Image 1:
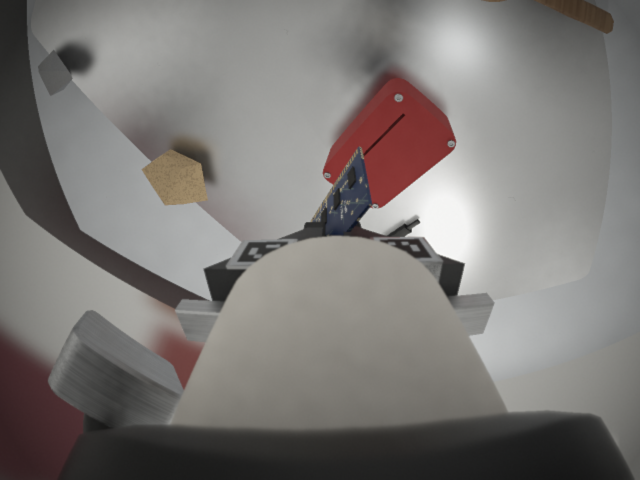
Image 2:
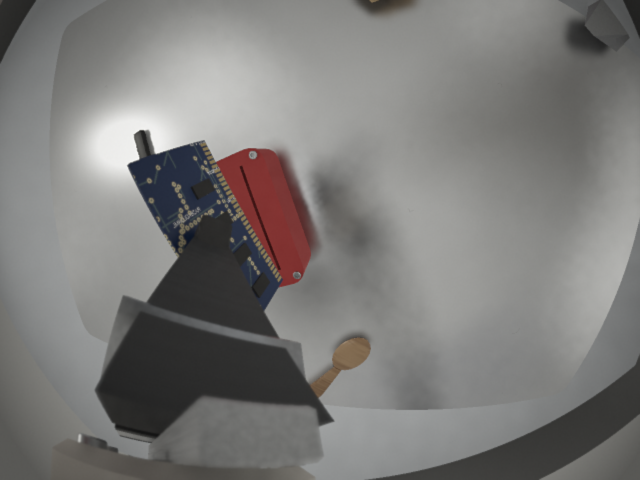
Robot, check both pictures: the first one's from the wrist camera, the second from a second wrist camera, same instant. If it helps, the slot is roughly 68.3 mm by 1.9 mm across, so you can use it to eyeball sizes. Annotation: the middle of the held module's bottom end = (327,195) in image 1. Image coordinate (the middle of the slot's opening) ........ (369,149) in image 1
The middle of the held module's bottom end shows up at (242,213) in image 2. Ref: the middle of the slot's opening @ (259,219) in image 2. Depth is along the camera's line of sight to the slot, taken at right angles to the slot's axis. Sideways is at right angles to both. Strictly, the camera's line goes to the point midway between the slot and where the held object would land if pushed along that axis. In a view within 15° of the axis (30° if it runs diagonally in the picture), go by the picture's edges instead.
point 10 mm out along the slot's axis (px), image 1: (368,157)
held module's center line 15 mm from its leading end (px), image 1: (328,215)
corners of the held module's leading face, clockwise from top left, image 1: (357,148), (360,149), (305,232), (303,231)
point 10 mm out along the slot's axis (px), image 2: (254,223)
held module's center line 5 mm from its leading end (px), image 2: (236,217)
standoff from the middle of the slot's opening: 50.0 mm
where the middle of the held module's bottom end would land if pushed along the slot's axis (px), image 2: (275,194)
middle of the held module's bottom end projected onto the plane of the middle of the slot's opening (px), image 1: (342,147)
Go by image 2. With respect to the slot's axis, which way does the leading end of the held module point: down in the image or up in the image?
up
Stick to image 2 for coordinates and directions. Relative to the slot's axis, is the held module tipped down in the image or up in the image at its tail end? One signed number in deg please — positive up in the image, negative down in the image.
-4
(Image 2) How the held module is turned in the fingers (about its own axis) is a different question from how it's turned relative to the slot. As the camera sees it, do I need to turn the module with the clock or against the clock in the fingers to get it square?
against
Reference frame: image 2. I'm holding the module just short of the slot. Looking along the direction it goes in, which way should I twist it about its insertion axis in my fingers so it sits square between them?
Counterclockwise
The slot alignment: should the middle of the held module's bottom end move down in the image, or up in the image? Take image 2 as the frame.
down
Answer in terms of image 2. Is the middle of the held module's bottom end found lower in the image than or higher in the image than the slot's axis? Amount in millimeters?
7.3 mm higher
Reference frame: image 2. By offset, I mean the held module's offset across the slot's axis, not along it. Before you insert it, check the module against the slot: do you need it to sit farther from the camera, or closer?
Farther
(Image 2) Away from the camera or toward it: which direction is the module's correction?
Away from the camera.
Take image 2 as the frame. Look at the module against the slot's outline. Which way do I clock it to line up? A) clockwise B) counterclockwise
A
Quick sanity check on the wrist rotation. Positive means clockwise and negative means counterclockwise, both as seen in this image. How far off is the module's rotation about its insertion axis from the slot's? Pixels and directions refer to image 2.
-7°
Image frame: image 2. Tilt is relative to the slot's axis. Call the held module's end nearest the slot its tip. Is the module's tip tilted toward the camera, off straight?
Yes.
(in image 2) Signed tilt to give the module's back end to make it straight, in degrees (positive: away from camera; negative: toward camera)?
-11°
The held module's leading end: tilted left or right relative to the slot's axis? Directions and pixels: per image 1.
left
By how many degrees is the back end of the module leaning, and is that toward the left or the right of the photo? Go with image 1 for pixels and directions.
11°, toward the right.
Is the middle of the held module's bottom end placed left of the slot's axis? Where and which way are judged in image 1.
yes
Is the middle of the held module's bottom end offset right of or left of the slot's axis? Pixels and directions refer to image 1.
left
